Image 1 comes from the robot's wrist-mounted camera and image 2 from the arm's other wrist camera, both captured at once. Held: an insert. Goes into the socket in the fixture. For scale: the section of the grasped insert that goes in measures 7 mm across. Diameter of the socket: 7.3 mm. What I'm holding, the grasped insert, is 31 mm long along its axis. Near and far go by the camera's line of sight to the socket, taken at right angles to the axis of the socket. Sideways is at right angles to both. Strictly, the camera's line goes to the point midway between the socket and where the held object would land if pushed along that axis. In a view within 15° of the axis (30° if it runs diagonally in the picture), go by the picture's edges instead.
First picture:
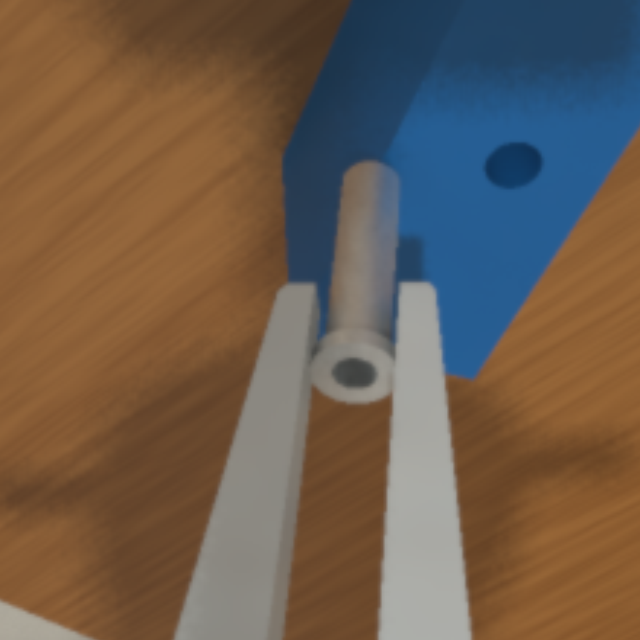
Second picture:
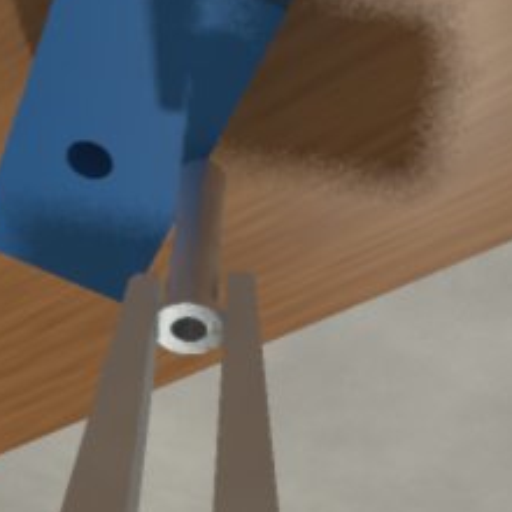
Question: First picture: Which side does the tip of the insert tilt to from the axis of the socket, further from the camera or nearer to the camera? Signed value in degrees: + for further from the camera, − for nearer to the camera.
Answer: 1
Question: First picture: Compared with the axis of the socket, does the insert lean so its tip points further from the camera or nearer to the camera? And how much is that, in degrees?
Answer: 1° further
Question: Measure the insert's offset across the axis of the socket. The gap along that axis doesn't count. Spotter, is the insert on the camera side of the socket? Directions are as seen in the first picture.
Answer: Yes
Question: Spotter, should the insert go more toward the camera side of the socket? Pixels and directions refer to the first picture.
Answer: No
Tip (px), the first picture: (371, 184)
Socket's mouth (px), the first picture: (513, 165)
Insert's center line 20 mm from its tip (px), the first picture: (361, 298)
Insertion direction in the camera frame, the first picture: [-0.15, -0.70, 0.69]
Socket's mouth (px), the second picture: (89, 160)
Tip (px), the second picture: (202, 178)
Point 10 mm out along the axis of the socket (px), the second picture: (70, 201)
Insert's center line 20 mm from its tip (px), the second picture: (194, 269)
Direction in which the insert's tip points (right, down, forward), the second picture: [-0.02, -0.71, 0.70]
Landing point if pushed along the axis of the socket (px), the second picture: (204, 172)
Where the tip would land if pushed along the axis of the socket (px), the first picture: (370, 176)
